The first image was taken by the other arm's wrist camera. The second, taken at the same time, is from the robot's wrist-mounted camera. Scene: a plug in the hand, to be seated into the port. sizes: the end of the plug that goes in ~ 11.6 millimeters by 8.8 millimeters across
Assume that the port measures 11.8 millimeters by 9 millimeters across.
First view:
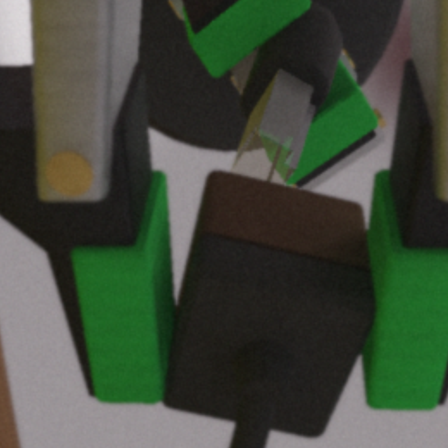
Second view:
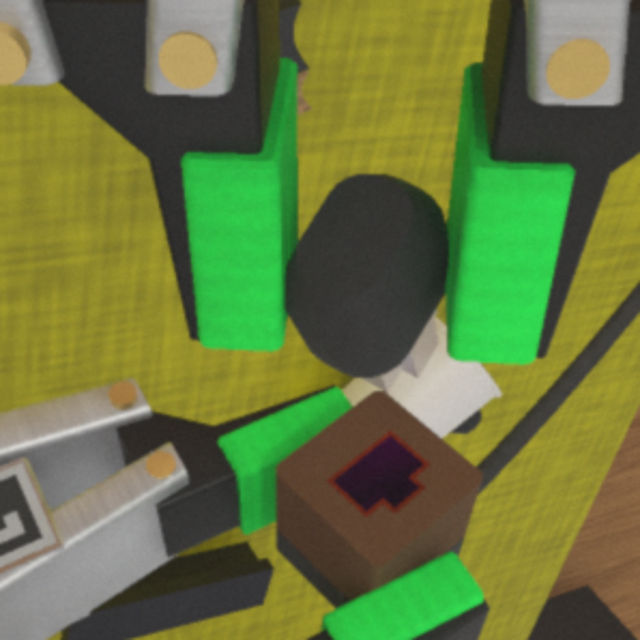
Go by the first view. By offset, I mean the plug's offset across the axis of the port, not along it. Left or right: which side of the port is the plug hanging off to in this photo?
left
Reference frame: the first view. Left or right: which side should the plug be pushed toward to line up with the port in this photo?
right
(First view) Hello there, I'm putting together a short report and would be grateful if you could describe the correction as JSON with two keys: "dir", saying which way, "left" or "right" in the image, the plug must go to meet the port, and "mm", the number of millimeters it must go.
{"dir": "right", "mm": 1.4}
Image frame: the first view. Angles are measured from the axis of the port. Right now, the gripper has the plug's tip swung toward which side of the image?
Left
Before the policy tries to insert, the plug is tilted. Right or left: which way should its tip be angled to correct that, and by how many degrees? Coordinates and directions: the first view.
Right, 13.0 degrees
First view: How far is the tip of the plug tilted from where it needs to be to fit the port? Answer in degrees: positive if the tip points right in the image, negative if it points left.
-13.0°
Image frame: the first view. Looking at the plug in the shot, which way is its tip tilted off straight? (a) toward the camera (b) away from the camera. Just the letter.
b
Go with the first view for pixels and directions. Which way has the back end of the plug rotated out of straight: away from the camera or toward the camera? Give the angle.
Toward the camera, 21.2°
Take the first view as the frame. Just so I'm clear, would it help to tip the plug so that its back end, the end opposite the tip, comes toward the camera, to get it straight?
No
